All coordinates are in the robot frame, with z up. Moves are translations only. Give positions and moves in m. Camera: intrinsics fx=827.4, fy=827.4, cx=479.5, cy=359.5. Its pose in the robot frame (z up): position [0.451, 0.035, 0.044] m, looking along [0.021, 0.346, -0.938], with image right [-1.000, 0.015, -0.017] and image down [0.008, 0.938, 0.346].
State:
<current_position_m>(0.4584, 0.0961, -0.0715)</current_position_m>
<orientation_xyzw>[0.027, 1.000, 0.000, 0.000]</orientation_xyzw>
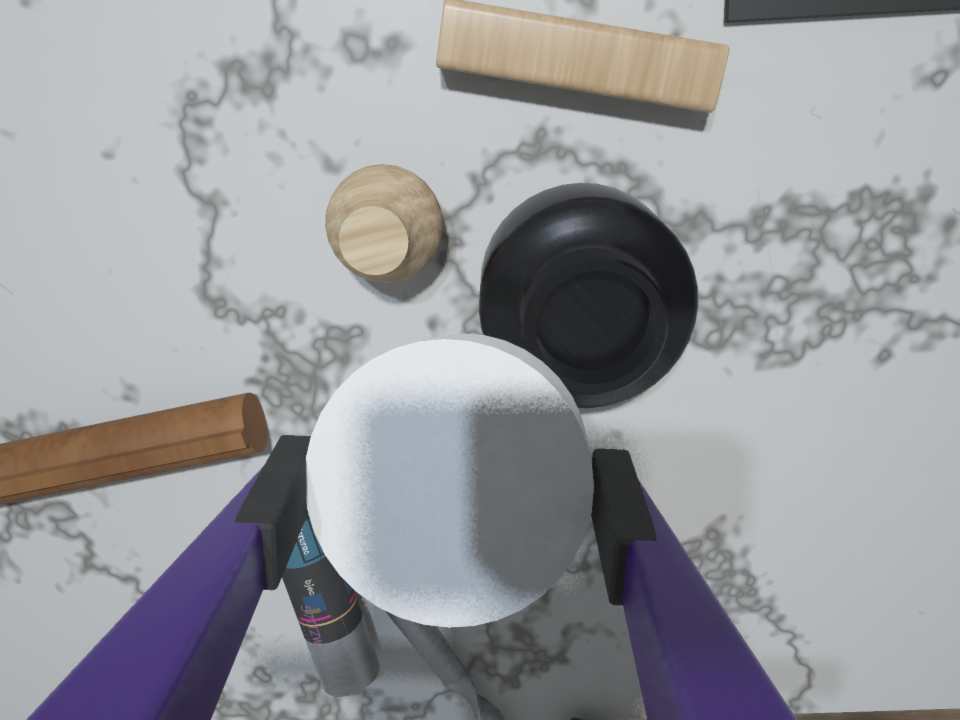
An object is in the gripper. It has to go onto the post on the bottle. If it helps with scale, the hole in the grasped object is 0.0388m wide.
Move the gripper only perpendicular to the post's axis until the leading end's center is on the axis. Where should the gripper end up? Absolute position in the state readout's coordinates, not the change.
(0.4275, 0.0978, -0.0715)
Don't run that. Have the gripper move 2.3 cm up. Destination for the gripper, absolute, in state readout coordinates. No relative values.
(0.4584, 0.0961, -0.0485)
